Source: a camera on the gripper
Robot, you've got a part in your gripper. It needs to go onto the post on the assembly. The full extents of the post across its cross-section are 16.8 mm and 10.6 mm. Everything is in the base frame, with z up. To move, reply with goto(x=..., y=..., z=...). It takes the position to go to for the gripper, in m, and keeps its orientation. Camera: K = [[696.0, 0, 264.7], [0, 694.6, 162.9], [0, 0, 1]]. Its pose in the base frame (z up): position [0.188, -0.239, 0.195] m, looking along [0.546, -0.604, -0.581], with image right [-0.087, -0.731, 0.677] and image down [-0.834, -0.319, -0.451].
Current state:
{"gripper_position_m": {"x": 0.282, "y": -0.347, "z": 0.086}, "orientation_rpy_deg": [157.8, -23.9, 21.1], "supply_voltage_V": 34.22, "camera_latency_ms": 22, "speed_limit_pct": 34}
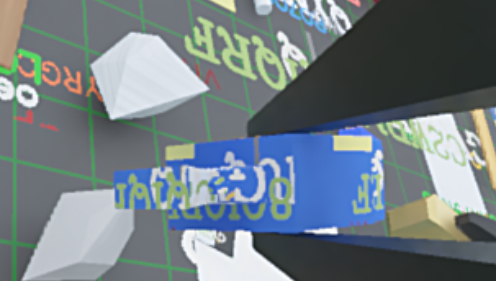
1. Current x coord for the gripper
0.282 m
